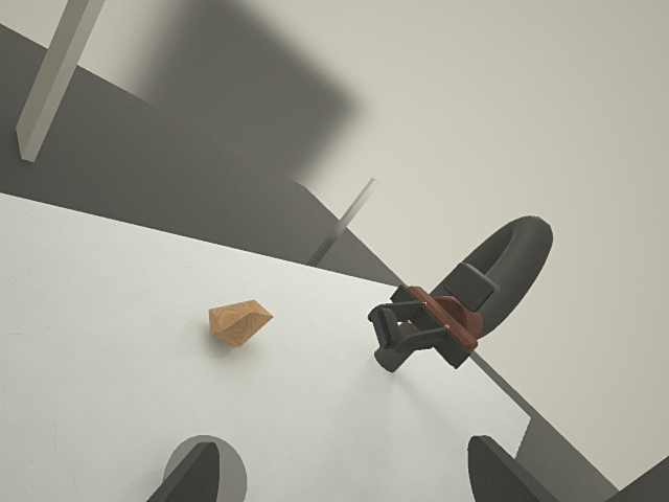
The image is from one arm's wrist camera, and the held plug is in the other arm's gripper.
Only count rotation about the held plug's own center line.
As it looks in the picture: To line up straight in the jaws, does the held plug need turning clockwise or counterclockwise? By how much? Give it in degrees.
counterclockwise, 25°
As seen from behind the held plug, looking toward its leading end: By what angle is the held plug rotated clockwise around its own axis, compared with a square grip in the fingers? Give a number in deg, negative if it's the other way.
-25
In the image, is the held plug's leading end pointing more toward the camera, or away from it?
toward
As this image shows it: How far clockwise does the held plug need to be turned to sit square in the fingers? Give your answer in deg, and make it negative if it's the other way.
-25
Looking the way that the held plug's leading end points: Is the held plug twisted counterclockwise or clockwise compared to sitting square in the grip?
counterclockwise
